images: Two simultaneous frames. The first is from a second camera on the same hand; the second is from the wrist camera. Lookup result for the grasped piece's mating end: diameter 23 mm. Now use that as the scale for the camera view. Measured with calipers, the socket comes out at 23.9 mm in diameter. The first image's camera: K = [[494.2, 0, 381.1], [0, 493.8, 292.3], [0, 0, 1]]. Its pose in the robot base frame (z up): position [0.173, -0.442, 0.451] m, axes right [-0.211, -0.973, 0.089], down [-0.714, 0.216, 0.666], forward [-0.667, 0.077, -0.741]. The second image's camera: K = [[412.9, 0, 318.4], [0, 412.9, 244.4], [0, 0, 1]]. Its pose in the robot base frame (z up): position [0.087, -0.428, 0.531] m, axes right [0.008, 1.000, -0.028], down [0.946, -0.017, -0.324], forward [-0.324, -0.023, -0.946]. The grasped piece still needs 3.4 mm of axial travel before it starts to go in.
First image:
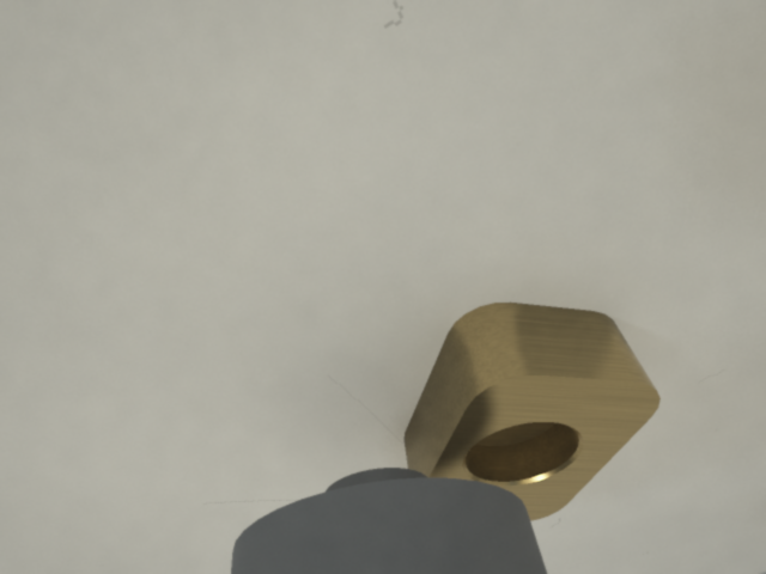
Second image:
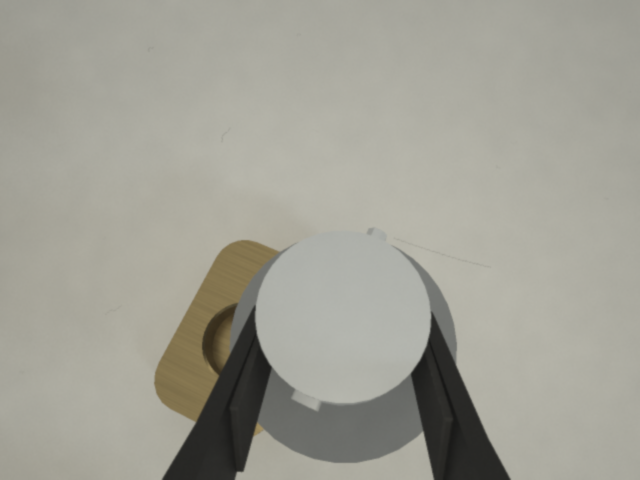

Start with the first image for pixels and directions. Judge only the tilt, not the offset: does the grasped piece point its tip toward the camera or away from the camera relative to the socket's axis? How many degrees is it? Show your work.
If it were straight, the grasped piece would be seen about 64° from end-on
It's seen about 68° from end-on
Its tail end leans 68 - 64 = 4° away from the camera, so its tip points toward the camera
Answer: Toward, 4°
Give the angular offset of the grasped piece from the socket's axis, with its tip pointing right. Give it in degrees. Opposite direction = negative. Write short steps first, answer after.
Tip at (377,492)
10 mm back along its center line: (383,544)
If it were straight, that would be at (382,543)
The difference has a component of 1.1 px right
At about 5.27 px/mm, that's 1.1 / 5.27 = 0.2 mm
Its tail end leans asin(0.2 / 10) = 1° that way, so its tip points left
Answer: -1
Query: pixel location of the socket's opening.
(522,456)
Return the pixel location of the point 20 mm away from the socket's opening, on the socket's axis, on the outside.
(556,558)
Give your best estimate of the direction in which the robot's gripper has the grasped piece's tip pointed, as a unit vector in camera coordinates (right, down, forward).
[-0.12, -0.71, 0.69]
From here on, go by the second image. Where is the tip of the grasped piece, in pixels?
(341,351)
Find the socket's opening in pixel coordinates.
(242,342)
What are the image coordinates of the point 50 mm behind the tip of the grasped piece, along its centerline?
(342,311)
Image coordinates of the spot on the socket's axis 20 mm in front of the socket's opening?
(227,334)
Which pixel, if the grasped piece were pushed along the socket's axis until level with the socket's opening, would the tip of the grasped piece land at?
(341,352)
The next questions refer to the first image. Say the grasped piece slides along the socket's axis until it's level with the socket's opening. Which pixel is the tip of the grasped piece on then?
(376,476)
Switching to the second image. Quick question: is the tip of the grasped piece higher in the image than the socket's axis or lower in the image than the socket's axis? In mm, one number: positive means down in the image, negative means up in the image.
3.1
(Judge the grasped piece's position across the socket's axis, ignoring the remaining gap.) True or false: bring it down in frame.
False
